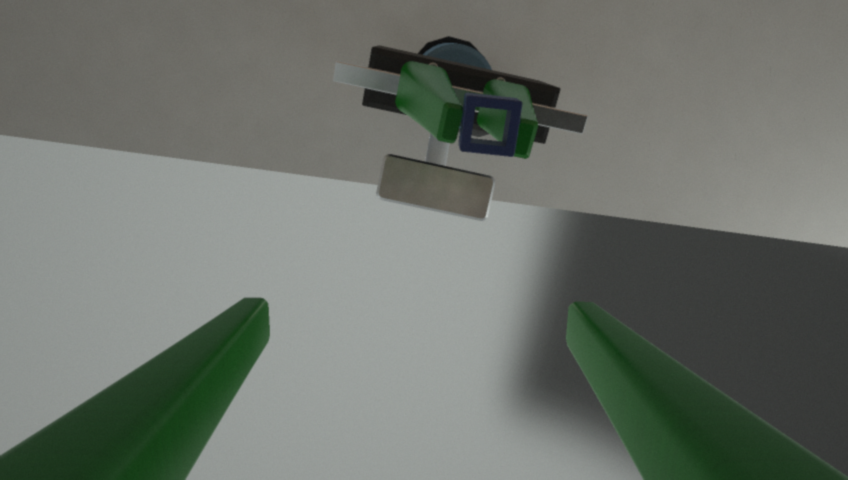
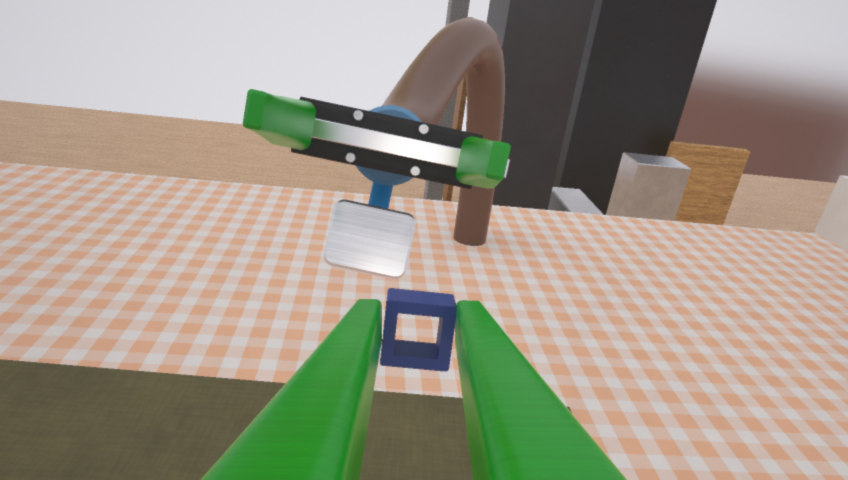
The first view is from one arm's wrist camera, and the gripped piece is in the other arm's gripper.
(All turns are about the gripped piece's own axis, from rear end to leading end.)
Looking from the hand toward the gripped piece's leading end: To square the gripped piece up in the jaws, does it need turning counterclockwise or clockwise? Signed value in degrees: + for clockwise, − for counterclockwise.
-6
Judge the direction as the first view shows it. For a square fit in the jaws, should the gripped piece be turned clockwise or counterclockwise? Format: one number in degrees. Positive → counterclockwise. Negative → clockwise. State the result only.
-6
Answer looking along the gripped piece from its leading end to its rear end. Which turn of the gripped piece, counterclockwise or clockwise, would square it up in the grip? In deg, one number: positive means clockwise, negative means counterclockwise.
6
